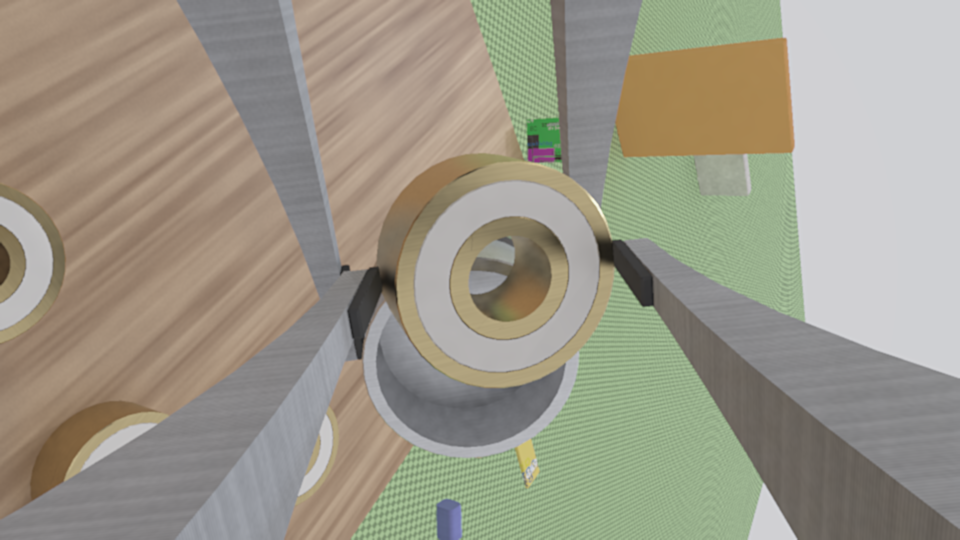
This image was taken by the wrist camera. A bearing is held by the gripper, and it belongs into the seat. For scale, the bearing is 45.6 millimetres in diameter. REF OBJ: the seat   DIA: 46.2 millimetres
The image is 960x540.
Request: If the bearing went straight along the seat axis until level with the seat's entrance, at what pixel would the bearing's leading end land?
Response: (476, 250)
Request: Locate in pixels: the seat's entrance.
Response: (472, 362)
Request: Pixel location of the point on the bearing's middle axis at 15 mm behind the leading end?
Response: (501, 272)
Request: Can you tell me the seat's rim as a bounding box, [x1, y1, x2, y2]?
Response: [375, 271, 566, 447]
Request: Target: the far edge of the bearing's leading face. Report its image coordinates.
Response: (501, 346)
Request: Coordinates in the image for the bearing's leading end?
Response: (478, 256)
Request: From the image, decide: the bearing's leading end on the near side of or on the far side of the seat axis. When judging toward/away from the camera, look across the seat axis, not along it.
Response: Near side
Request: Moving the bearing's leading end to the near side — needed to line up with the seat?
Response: No
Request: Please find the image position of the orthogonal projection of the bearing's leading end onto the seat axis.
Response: (474, 371)
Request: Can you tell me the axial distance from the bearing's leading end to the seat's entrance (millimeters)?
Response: 5.1
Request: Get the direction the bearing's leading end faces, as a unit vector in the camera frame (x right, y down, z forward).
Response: [-0.31, -0.24, 0.92]
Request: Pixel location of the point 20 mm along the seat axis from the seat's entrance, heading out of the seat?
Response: (480, 401)
